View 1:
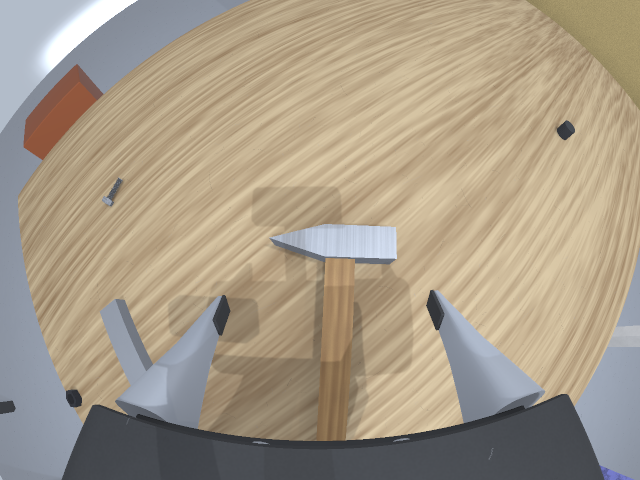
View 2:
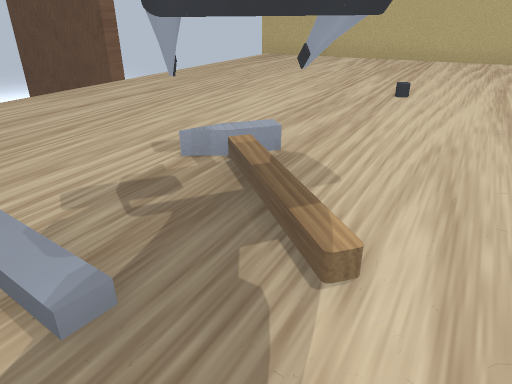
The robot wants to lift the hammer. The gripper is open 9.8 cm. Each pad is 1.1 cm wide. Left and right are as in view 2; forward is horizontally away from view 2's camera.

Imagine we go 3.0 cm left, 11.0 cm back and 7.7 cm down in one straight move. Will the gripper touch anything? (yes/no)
yes
